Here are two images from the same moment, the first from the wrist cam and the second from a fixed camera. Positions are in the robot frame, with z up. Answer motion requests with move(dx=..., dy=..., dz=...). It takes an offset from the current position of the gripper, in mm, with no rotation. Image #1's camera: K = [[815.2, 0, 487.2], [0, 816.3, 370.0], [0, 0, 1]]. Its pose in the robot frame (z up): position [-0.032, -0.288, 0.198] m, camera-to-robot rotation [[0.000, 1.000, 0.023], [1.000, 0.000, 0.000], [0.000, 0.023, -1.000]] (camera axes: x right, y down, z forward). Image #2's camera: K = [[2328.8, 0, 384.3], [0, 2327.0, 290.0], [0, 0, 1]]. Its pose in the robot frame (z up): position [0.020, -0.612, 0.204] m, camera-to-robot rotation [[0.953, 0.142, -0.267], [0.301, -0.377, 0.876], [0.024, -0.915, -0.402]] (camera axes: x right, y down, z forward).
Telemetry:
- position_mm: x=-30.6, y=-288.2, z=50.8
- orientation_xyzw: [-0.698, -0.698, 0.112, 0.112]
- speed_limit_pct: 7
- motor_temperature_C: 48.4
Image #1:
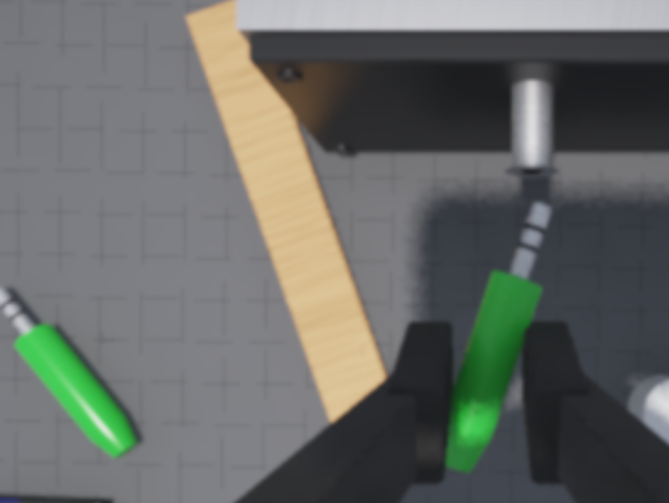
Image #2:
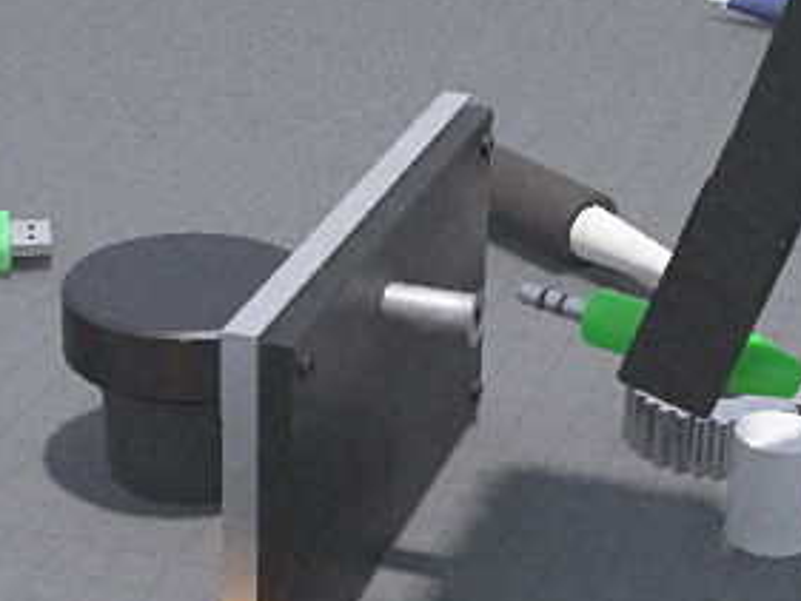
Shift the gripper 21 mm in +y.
move(dx=0.0, dy=21.0, dz=0.0)
